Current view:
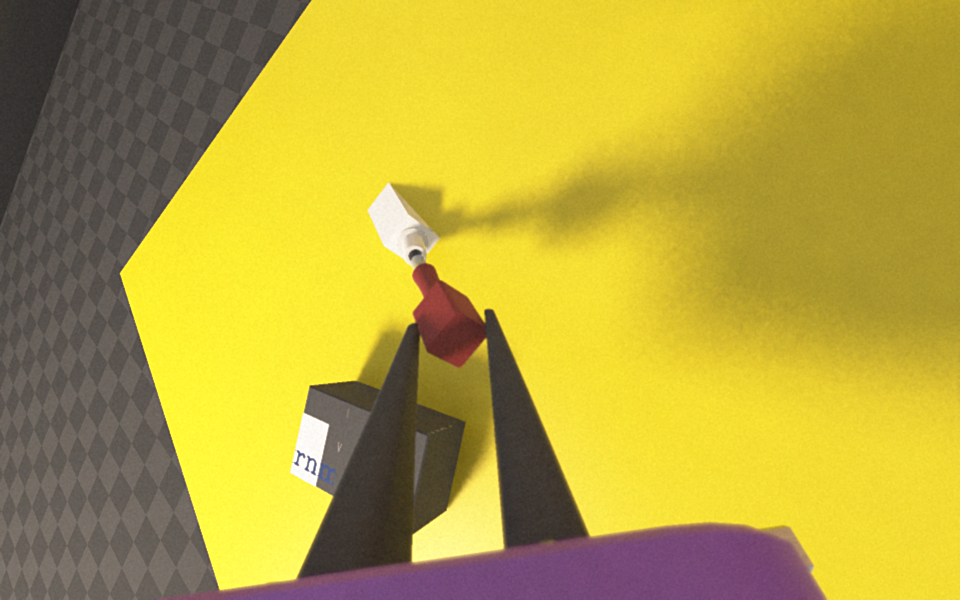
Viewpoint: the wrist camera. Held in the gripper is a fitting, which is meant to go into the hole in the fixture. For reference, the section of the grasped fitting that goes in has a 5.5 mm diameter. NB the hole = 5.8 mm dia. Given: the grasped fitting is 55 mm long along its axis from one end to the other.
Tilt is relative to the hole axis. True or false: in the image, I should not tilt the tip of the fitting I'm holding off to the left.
True
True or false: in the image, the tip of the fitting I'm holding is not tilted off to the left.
False
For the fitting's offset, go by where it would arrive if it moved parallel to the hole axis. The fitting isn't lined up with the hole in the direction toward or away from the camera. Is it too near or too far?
Too far
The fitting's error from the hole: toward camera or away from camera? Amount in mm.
Away from camera, 1.2 mm.
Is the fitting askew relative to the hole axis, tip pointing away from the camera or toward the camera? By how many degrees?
1° toward
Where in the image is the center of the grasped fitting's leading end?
[417, 261]
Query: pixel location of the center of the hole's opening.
[415, 255]
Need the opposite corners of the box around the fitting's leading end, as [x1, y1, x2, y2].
[410, 254, 424, 267]
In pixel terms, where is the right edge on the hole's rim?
[422, 254]
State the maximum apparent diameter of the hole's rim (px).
15
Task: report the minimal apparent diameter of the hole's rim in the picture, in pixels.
14
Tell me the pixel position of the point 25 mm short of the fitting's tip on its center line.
[432, 290]
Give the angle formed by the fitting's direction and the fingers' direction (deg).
18
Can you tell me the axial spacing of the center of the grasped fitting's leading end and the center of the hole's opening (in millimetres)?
2.8
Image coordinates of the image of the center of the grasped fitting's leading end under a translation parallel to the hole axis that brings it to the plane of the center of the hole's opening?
[417, 258]
